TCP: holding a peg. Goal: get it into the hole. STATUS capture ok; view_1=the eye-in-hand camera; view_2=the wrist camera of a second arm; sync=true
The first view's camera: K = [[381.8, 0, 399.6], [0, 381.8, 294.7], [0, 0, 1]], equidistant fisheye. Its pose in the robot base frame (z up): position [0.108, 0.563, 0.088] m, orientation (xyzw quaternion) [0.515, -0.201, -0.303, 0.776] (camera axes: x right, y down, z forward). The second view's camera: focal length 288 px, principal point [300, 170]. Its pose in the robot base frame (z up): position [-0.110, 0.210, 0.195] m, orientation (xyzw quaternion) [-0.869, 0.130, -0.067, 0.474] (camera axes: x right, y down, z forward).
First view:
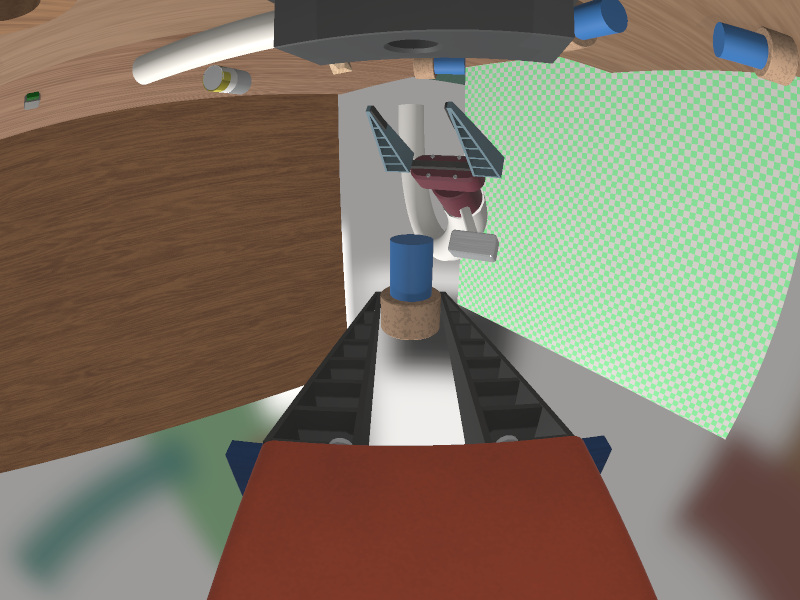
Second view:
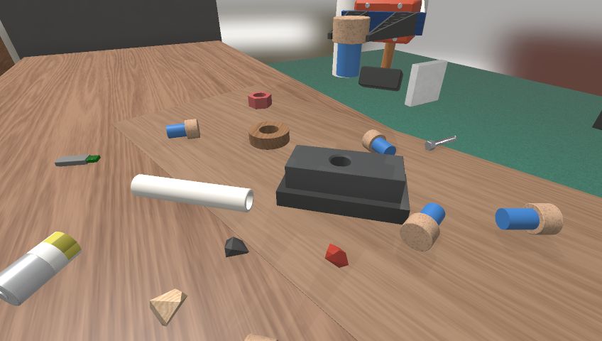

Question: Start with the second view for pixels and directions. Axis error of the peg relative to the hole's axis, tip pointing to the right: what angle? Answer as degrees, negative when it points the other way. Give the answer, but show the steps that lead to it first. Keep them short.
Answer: Tip at [347, 74]
30 mm back along its center line: [350, 35]
If it were straight, that would be at [350, 35]
The difference has a component of 0.2 px to the left
At about 1.27 px/mm, that's 0.2 / 1.27 = 0.2 mm
Its rear end leans asin(0.2 / 30) = 0° that way
Final answer: 0
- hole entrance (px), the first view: [413, 46]
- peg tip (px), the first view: [411, 239]
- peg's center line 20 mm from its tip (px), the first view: [411, 281]
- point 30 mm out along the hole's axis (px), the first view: [413, 114]
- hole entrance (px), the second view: [340, 160]
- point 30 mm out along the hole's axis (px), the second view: [342, 133]
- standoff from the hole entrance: 84.8 mm
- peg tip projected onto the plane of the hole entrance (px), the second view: [340, 159]
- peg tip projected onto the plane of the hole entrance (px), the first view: [412, 46]
